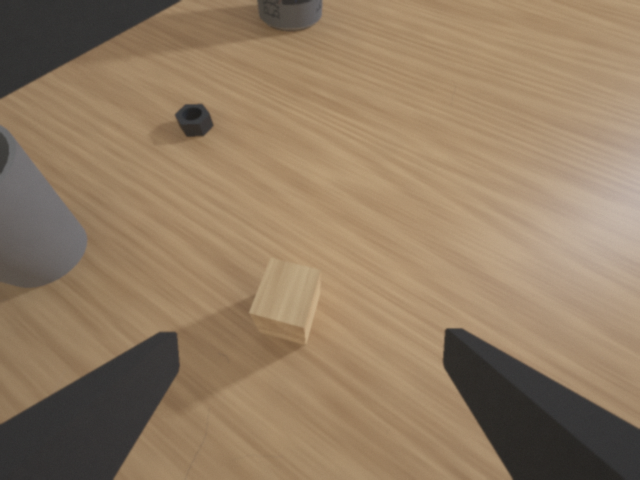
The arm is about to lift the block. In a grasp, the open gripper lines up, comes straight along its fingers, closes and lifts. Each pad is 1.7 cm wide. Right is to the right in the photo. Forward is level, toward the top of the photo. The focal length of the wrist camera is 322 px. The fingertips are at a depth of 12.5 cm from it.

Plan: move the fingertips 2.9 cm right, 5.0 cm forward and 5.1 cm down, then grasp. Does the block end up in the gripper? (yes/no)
no

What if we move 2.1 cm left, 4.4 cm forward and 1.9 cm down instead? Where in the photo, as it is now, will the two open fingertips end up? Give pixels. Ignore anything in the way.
(169, 267) and (373, 266)

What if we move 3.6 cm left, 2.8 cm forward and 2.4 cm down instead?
(135, 301) and (344, 299)

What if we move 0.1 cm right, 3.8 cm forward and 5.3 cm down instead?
(227, 301) and (401, 299)

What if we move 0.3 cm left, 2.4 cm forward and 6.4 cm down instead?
(221, 330) and (394, 328)

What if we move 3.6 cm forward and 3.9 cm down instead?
(218, 295) and (406, 294)

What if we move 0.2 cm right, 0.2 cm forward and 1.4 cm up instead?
(172, 335) and (461, 332)

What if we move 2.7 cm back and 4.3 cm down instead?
(199, 430) and (422, 425)

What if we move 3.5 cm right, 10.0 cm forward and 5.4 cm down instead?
(290, 215) and (438, 214)
